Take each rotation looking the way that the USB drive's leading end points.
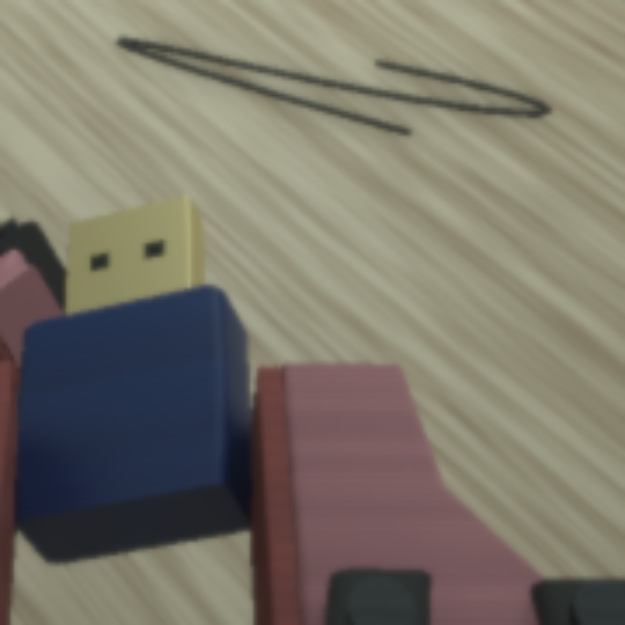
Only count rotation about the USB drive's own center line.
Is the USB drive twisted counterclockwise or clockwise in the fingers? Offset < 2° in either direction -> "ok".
Counterclockwise
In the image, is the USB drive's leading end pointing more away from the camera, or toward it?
Away
